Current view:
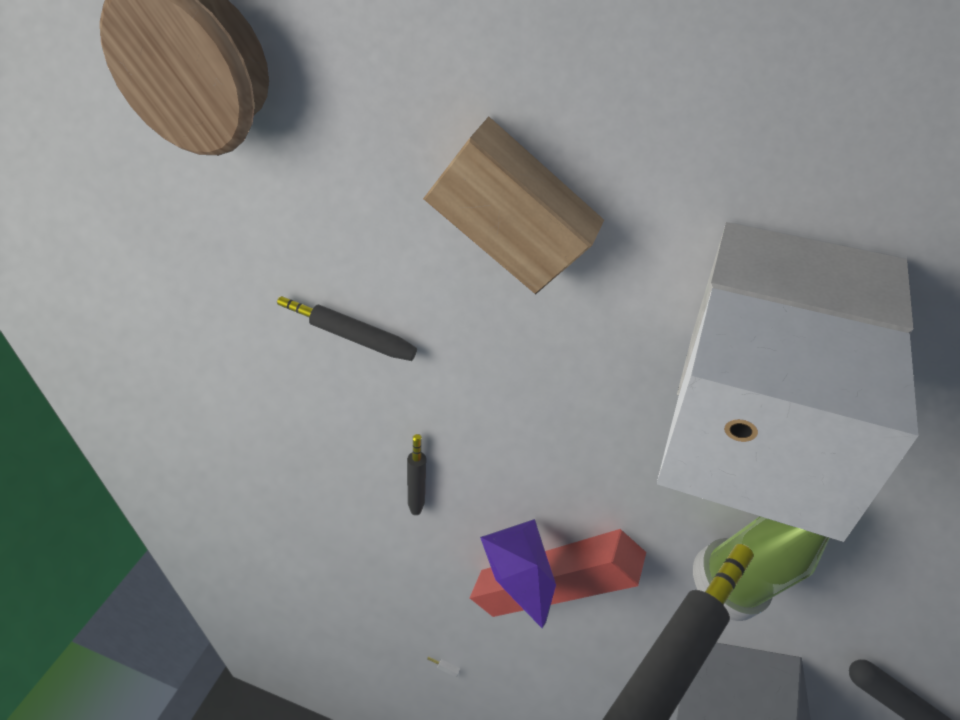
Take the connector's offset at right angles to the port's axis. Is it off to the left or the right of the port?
right

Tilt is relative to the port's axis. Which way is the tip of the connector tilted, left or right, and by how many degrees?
Right, 19 degrees

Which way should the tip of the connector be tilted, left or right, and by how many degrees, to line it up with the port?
Left, 19 degrees

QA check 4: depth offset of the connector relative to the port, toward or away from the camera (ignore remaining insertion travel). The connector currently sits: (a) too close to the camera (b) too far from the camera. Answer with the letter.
b

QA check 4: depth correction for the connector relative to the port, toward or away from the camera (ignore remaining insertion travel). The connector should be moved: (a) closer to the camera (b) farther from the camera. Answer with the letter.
a
